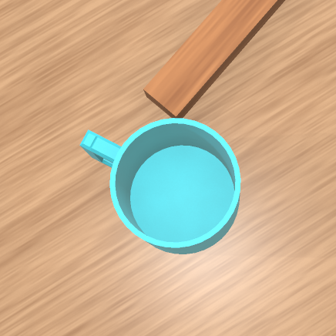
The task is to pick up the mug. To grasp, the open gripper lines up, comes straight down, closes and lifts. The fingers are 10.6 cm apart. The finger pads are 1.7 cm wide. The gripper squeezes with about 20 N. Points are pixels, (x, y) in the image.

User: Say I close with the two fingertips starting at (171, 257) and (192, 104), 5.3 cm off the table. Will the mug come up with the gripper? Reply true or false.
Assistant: true
